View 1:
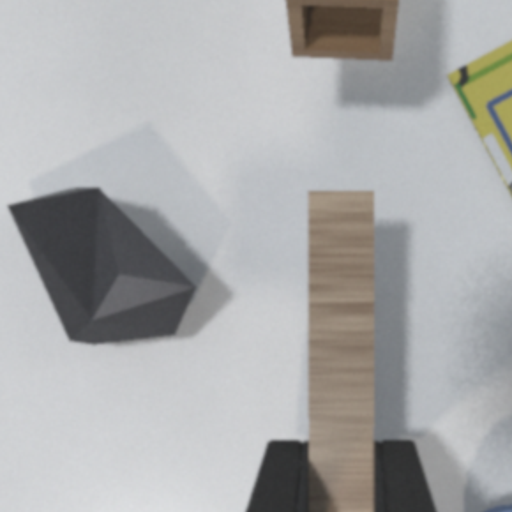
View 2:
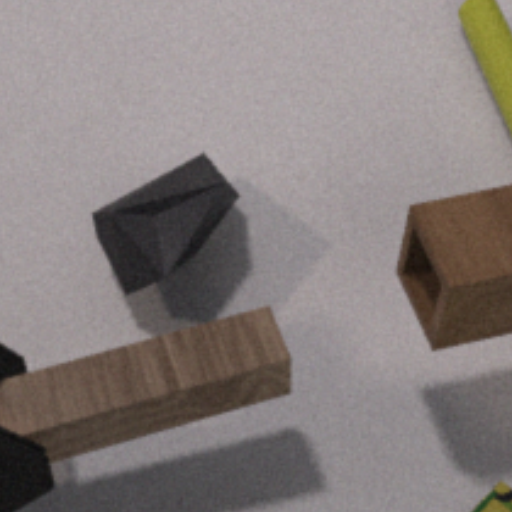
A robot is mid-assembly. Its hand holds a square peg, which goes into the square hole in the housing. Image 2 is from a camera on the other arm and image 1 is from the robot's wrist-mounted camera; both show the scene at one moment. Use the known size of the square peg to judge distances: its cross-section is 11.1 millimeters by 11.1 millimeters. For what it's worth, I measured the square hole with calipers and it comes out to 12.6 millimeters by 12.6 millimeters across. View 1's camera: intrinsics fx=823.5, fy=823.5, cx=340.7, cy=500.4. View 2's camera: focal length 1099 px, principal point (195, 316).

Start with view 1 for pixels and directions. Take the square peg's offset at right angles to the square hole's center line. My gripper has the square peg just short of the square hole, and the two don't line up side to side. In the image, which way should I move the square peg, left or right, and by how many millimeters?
Left, 1.0 mm
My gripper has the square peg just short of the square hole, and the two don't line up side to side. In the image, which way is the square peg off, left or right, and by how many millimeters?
Right, 1.0 mm
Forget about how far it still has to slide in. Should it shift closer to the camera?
Yes
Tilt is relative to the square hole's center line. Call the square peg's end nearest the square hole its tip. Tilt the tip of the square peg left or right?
Right
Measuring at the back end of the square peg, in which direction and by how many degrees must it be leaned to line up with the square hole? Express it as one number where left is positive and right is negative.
+2°
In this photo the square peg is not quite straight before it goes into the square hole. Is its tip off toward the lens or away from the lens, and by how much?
Toward the lens, 3°
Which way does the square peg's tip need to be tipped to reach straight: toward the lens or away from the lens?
Away from the lens, by 3°.
